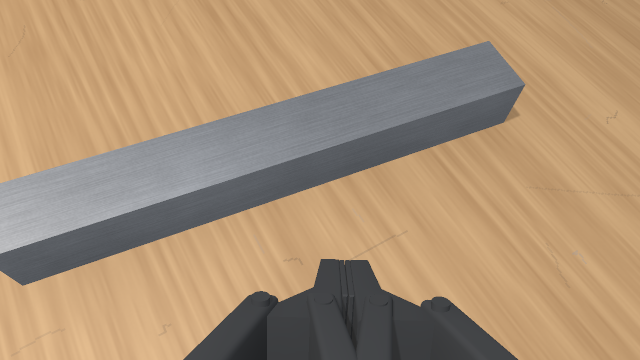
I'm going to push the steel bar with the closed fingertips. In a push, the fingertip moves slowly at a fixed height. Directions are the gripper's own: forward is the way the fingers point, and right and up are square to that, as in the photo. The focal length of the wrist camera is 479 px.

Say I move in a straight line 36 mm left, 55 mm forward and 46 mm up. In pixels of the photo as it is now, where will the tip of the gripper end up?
(247, 104)

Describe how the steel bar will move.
It slides, and turns clockwise by about 25° (seen from above).

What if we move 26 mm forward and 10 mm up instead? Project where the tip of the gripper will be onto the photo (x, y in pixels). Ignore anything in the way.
(340, 225)

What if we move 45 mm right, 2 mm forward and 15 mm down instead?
(481, 334)

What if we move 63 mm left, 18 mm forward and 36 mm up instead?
(144, 155)
